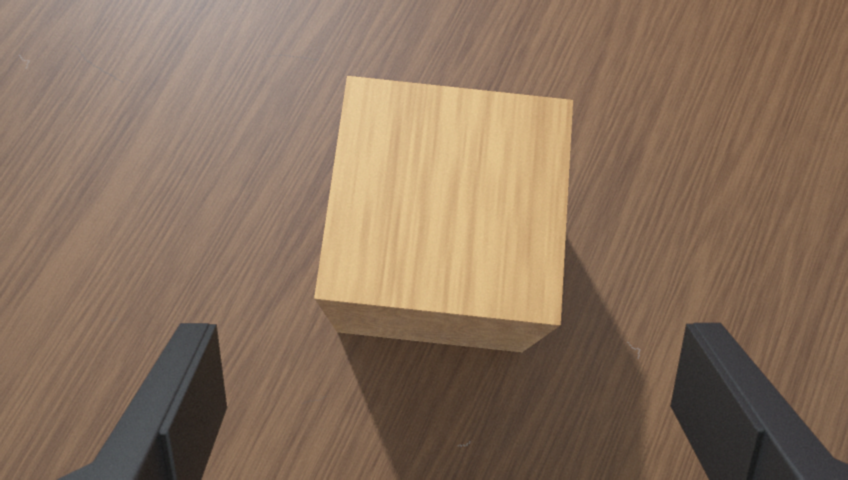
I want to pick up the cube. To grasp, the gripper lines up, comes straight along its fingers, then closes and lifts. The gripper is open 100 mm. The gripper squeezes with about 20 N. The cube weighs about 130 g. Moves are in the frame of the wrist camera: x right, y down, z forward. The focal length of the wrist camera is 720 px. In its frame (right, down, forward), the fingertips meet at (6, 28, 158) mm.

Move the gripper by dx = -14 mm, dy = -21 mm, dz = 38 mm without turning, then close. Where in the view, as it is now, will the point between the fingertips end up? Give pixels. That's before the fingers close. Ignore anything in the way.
(393, 263)

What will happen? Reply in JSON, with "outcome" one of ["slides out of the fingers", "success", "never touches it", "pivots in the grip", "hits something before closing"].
{"outcome": "success"}

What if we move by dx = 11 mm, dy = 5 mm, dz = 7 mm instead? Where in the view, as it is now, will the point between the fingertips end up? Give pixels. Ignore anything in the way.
(499, 382)

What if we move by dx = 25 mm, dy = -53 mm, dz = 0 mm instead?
(564, 123)

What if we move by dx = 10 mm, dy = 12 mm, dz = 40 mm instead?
(482, 384)
